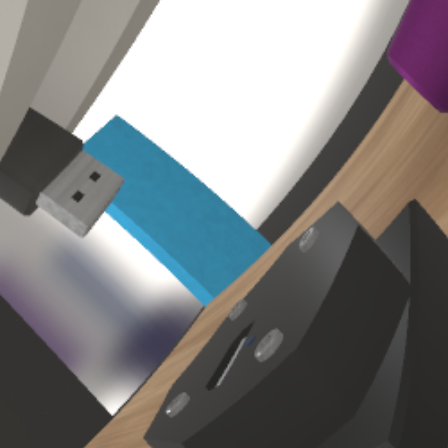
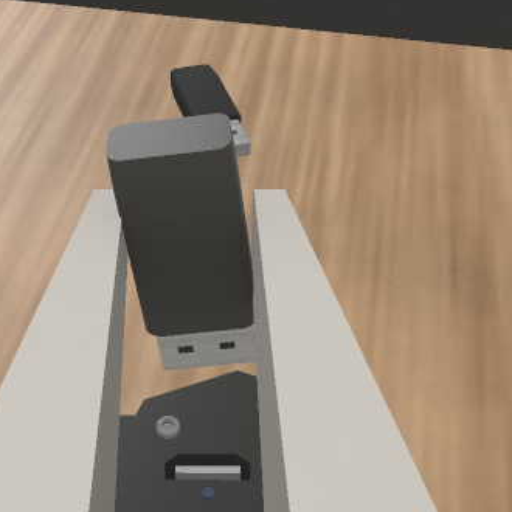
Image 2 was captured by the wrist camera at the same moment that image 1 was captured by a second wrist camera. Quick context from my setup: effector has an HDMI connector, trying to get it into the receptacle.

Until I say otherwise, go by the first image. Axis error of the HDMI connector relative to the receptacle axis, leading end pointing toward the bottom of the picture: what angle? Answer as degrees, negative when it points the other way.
-5
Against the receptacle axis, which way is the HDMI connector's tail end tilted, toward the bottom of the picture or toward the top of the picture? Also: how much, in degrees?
down, 5°
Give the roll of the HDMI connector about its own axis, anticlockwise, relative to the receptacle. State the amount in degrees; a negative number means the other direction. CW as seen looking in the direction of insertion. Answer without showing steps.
0
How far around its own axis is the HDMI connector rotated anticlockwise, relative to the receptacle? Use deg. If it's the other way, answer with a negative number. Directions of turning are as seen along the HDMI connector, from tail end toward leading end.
0
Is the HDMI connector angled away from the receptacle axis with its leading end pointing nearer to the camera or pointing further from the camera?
further
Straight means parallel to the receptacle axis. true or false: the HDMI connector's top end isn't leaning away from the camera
true
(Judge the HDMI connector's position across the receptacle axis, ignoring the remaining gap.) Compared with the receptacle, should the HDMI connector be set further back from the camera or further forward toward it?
Further back
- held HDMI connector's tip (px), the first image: (103, 211)
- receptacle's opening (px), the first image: (228, 357)
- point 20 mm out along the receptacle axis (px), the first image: (144, 272)
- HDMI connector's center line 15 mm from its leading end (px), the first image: (28, 158)
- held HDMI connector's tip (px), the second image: (209, 355)
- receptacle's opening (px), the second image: (207, 466)
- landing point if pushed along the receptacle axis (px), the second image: (207, 484)
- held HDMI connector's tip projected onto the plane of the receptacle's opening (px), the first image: (243, 347)
